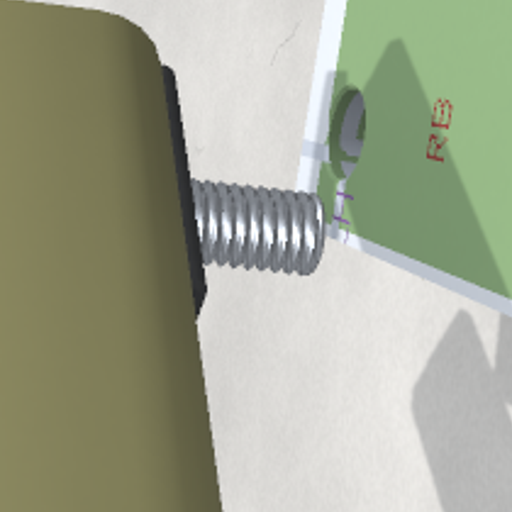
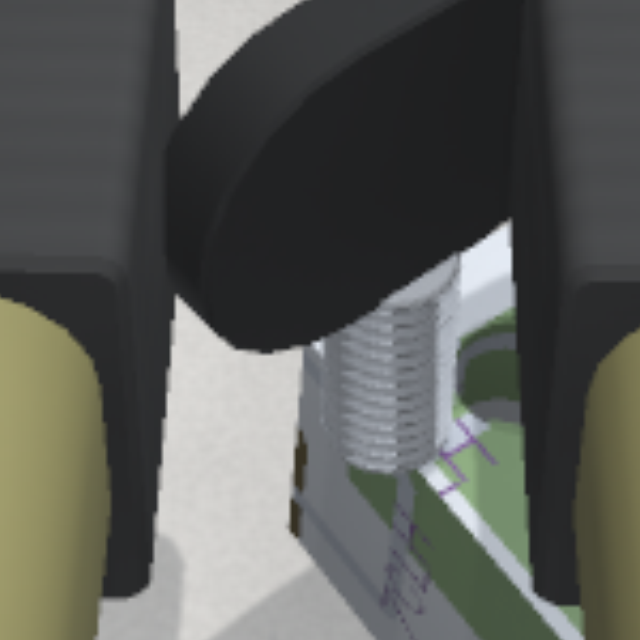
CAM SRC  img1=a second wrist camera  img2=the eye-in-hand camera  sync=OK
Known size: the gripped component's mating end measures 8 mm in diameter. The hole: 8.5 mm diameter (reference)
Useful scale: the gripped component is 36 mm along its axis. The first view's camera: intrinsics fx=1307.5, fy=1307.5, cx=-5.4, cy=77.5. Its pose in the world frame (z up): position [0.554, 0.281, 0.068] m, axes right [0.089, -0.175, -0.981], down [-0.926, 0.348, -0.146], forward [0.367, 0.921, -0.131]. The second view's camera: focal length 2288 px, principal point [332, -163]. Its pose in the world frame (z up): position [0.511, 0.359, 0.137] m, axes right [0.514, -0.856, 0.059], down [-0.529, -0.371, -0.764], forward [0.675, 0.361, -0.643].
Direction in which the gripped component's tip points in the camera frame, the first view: [0.99, 0.12, 0.08]
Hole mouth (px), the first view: [344, 133]
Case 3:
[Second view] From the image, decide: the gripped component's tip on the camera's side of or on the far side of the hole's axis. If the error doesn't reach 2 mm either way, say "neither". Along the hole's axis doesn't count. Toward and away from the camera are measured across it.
Camera's side
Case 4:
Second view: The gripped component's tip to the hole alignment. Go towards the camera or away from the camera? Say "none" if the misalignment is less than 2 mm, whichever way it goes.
Away
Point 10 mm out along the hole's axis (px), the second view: [538, 271]
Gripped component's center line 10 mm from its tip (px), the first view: [206, 222]
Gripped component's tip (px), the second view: [386, 423]
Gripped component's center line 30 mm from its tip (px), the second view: [398, 67]
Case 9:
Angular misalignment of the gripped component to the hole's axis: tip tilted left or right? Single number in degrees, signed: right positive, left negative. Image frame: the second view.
3
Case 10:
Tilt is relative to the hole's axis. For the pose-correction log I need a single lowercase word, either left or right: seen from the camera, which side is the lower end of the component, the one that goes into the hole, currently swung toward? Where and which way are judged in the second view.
right
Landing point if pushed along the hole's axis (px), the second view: [385, 434]
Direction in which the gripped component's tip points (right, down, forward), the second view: [-0.01, 0.78, 0.62]
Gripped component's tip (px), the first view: [312, 234]
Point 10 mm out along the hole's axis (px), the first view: [240, 117]
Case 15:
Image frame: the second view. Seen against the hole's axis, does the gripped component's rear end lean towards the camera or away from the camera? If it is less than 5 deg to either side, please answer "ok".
ok
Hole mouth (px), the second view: [519, 373]
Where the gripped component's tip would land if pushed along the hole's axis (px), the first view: [323, 235]
